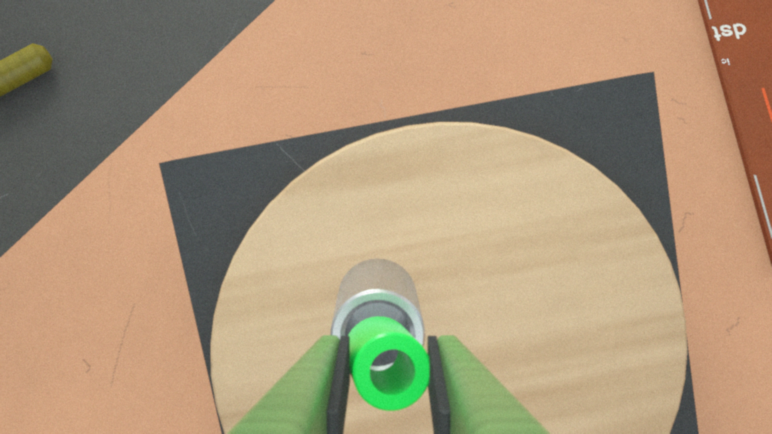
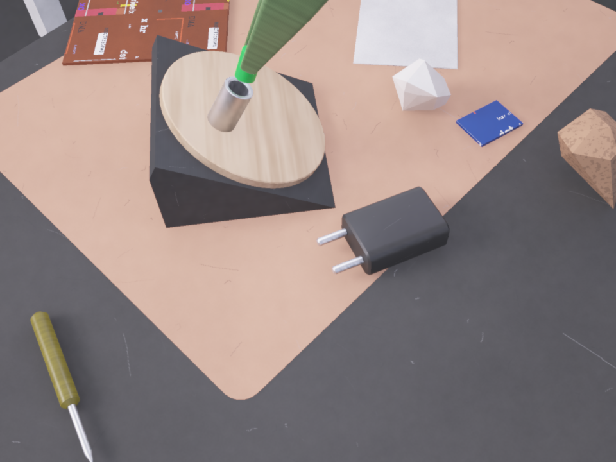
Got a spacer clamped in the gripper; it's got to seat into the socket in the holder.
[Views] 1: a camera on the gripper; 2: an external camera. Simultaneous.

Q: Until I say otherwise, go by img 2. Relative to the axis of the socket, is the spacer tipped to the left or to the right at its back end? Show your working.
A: Leading end at (244, 77)
10 mm back along its center line: (250, 60)
If it were straight, that would be at (252, 62)
The difference has a component of 3.4 px to the left
At about 2.06 px/mm, that's 3.4 / 2.06 = 1.7 mm
Its back end leans asin(1.7 / 10) = 10° that way, so its leading end points to the right
Answer: left

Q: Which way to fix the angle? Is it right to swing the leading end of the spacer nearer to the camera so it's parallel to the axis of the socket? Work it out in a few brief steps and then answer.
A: If it were straight, the spacer would be seen about 54° from end-on
It's seen about 60° from end-on
Its back end leans 60 - 54 = 6° further from the camera, so its leading end points nearer to the camera
Answer: no
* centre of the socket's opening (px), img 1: (377, 336)
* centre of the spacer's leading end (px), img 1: (378, 350)
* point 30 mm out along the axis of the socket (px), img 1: (378, 411)
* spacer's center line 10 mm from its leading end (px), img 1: (387, 363)
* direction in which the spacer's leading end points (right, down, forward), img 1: [-0.14, 0.00, 0.99]
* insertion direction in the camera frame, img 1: [-0.02, -0.15, 0.99]
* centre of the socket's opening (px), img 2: (239, 87)
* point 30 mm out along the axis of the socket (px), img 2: (263, 42)
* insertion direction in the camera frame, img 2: [-0.45, 0.56, 0.69]
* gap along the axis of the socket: 7.1 mm
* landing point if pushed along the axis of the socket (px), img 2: (239, 87)
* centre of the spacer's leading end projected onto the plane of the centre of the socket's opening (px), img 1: (378, 336)

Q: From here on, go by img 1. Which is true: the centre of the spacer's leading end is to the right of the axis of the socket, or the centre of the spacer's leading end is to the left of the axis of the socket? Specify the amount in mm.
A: 0.1 mm right

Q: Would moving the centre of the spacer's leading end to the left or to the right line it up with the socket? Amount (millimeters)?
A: 0.1 mm left
